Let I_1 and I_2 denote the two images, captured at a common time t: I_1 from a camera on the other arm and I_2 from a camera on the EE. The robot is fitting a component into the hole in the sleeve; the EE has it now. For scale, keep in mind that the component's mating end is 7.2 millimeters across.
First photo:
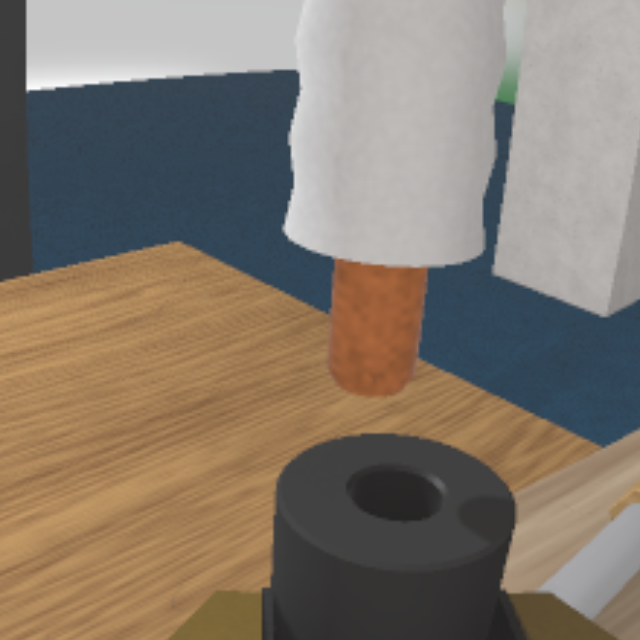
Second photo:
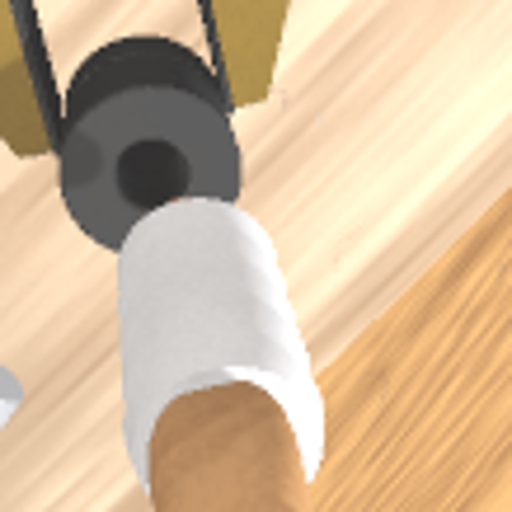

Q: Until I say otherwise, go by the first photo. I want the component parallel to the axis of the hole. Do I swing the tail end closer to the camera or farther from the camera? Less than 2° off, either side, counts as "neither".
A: neither
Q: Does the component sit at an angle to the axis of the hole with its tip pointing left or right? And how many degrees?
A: 0°
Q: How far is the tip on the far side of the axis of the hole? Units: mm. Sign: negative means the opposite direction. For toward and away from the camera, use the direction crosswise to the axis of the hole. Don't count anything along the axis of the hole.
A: 2.5
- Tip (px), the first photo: (369, 380)
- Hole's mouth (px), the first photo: (397, 491)
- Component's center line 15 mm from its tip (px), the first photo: (387, 200)
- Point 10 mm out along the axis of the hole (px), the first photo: (411, 384)
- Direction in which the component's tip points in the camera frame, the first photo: [-0.07, 0.94, 0.34]
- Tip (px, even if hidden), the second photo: (188, 223)
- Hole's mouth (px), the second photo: (150, 175)
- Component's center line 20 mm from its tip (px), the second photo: (202, 307)
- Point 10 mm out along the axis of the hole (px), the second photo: (154, 209)
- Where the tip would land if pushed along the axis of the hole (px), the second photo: (182, 193)
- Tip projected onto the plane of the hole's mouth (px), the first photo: (360, 471)
